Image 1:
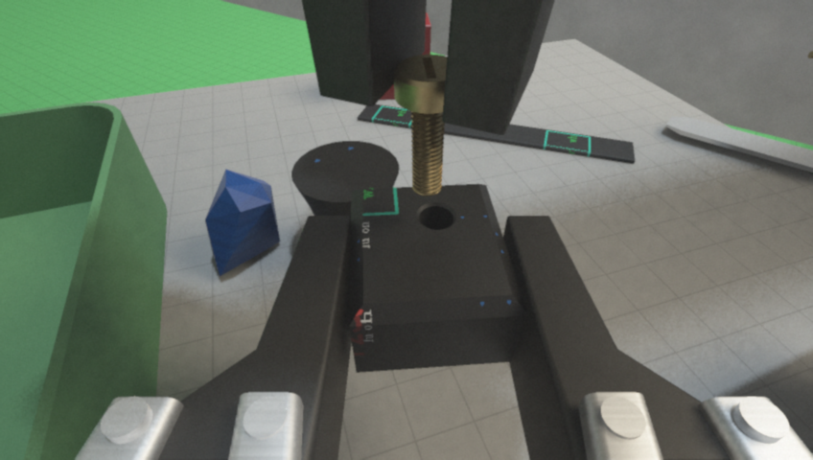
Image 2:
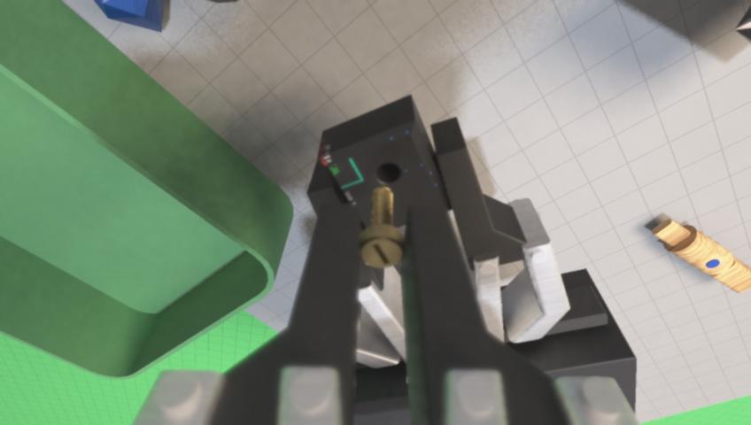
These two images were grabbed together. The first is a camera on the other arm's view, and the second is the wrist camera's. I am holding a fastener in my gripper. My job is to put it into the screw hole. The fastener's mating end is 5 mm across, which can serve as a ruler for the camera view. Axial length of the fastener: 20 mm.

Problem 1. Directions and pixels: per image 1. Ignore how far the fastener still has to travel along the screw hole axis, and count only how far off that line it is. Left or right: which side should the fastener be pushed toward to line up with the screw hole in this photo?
right
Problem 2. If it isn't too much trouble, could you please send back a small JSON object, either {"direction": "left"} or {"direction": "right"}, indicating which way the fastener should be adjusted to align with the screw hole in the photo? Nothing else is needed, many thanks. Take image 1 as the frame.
{"direction": "right"}
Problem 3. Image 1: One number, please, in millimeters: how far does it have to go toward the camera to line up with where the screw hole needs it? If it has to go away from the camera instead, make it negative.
-0.6 mm
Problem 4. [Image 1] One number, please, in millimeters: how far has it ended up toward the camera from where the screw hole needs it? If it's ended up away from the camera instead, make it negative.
+0.6 mm
